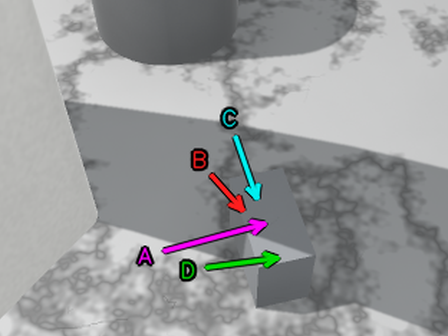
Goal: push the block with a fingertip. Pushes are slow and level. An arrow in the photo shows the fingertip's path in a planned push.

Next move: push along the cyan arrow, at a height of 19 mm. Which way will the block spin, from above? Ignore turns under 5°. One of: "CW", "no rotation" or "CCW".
no rotation
